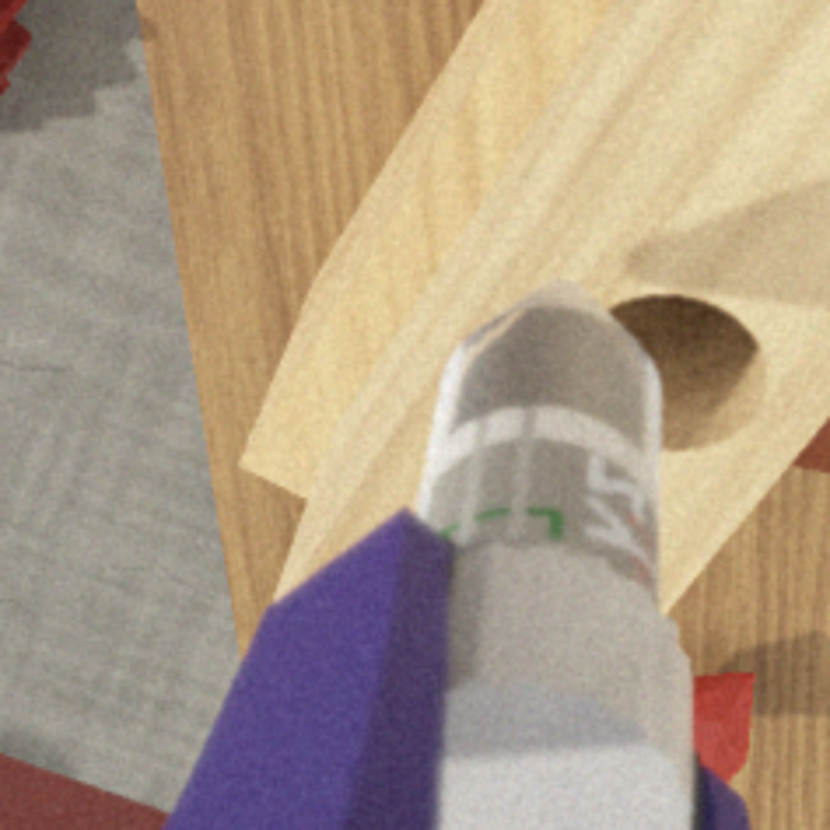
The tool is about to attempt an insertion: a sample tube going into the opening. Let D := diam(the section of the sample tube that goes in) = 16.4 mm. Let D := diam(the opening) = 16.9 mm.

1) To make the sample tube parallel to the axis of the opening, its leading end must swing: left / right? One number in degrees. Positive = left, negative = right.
-3
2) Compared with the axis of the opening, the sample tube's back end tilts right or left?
Right
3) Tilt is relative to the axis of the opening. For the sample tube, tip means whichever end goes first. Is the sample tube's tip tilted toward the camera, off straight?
No.
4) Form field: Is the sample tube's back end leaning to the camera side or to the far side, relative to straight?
The back end leans 5° to the camera side.
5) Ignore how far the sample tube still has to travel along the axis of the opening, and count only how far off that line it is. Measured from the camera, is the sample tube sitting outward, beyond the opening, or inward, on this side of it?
Inward
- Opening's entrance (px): (669, 374)
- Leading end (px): (562, 300)
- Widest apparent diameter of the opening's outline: 197 px
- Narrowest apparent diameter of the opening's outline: 156 px
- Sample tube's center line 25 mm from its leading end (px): (543, 482)
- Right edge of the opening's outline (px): (766, 390)
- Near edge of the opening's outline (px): (684, 295)
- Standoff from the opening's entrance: 4.6 mm
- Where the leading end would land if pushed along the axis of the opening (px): (569, 268)
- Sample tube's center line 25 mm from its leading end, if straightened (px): (518, 504)
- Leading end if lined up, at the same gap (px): (665, 407)
